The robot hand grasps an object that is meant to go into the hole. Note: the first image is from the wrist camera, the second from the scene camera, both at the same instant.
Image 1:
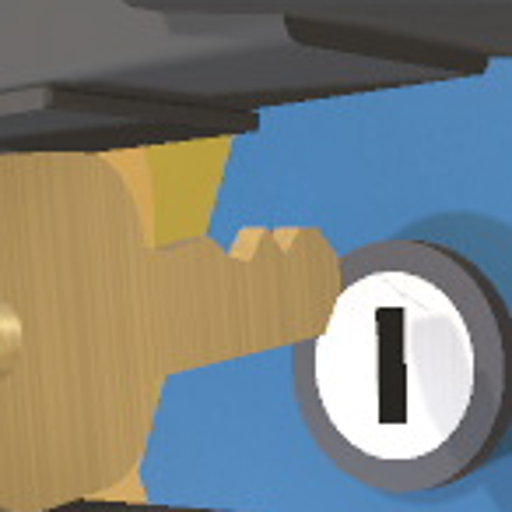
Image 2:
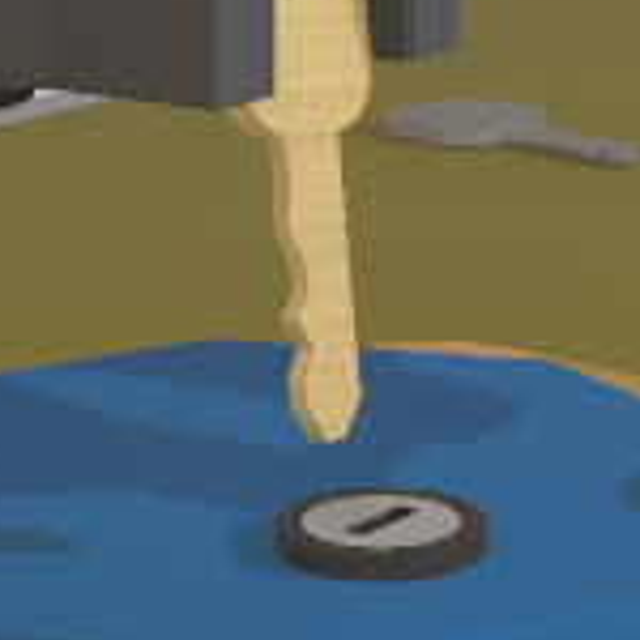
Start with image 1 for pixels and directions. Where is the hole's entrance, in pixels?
(391, 365)
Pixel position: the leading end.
(327, 274)
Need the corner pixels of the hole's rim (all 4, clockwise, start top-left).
(375, 308), (404, 307), (408, 424), (378, 423)
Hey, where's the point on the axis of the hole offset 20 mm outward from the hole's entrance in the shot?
(220, 376)
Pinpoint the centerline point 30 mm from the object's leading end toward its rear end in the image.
(91, 317)
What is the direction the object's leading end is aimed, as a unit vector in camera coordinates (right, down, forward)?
[0.56, -0.09, 0.83]
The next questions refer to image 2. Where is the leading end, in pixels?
(327, 440)
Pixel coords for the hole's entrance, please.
(381, 521)
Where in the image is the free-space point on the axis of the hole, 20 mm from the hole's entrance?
(379, 294)
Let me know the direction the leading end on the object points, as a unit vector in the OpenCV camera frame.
[0.09, 0.99, -0.12]
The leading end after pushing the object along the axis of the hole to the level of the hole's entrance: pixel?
(328, 540)
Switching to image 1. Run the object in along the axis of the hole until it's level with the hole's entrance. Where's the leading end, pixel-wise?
(396, 274)
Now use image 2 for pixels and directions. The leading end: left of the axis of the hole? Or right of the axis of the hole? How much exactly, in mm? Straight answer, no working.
left, 5 mm
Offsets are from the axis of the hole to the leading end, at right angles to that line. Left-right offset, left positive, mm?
5 mm
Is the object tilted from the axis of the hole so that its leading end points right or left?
right
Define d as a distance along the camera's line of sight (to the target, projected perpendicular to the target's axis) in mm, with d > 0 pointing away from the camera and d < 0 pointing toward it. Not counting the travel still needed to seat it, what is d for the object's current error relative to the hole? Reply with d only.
-5
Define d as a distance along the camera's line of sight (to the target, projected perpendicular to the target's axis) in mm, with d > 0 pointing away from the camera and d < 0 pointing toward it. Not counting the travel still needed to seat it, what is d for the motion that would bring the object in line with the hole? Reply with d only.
5
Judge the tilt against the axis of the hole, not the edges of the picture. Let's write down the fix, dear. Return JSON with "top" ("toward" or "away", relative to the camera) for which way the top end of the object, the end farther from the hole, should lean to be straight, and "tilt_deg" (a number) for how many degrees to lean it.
{"top": "toward", "tilt_deg": 10}
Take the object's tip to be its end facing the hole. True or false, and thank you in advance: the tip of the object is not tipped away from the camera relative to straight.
True
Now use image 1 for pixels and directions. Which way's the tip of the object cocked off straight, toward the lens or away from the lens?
Away
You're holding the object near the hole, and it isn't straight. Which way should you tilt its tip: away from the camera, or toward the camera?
toward
